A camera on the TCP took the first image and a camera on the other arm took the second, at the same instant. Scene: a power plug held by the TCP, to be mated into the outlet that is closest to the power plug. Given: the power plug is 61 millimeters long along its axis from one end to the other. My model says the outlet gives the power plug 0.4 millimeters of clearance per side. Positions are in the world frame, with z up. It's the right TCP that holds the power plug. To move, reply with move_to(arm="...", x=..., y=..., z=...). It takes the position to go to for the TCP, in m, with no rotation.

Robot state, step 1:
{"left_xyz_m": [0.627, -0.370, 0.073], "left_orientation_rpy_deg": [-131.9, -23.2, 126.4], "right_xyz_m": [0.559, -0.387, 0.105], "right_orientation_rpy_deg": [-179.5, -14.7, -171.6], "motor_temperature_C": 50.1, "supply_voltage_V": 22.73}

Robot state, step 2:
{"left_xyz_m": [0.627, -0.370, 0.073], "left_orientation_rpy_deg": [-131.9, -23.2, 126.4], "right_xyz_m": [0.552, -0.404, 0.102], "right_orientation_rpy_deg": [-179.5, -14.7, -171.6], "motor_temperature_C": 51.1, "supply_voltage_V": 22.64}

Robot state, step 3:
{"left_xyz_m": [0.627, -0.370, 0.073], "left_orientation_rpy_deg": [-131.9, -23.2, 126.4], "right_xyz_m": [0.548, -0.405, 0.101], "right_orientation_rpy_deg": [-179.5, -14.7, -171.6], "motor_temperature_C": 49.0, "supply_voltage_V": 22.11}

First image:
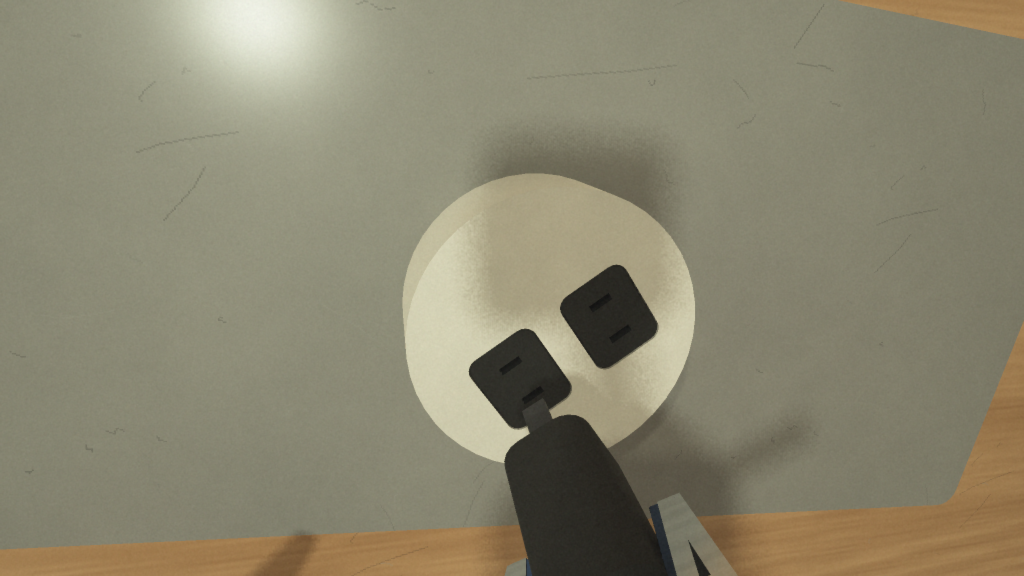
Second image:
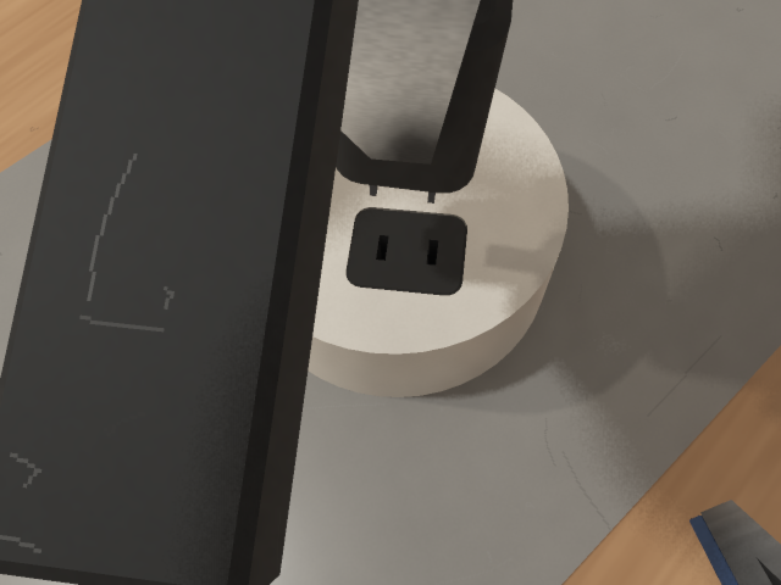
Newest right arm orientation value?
[-179.5, -14.7, -171.6]

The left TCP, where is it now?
[0.627, -0.370, 0.073]

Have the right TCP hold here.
move_to(arm="right", x=0.548, y=-0.405, z=0.101)
